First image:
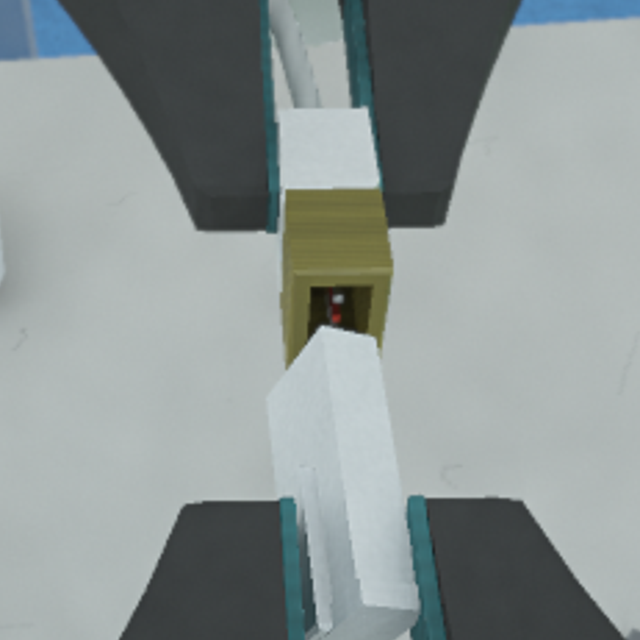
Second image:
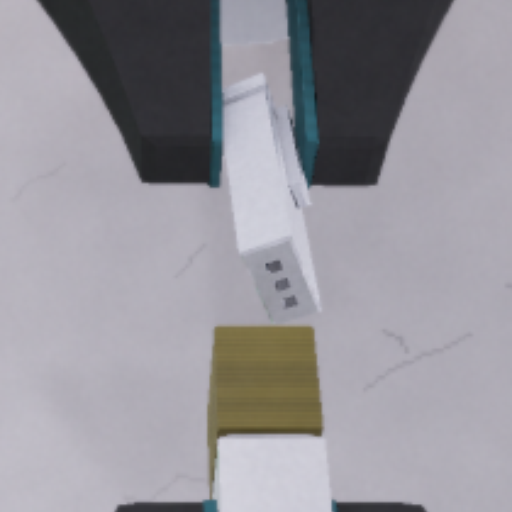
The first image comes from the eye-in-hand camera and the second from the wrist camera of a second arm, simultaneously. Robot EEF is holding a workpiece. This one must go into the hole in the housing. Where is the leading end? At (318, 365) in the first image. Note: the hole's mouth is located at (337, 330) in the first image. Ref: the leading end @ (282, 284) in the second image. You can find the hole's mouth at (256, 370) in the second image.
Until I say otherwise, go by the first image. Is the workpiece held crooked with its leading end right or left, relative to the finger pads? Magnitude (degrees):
Left, 3.2 degrees
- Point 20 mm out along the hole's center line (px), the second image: (246, 214)
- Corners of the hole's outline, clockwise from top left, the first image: (310, 286), (373, 285), (362, 370), (304, 371)
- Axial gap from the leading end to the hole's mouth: 7 mm
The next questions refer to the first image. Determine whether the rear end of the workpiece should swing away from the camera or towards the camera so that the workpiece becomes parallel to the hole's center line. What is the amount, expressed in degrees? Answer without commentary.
Towards, 6.6 degrees
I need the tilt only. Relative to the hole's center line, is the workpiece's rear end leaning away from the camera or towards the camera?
Away
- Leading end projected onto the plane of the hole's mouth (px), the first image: (312, 302)
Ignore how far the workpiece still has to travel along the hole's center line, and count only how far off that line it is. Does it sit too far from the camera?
No.
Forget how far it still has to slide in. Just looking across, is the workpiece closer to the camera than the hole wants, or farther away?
closer
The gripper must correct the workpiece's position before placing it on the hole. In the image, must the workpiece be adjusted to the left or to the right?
To the right
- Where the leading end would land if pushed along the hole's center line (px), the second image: (287, 347)
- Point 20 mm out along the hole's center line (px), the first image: (359, 511)
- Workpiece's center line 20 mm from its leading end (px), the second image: (260, 154)
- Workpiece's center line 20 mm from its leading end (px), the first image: (348, 581)
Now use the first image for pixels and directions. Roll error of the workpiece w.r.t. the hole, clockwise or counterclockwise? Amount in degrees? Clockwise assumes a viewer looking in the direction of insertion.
Clockwise, 22.9 degrees
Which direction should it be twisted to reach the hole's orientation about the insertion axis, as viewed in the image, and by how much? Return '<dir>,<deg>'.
counterclockwise,22.9
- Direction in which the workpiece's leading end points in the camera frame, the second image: [0.04, 0.81, -0.59]
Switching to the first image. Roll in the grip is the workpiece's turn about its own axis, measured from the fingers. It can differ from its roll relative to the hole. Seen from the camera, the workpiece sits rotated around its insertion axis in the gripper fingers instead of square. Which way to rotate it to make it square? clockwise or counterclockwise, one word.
counterclockwise
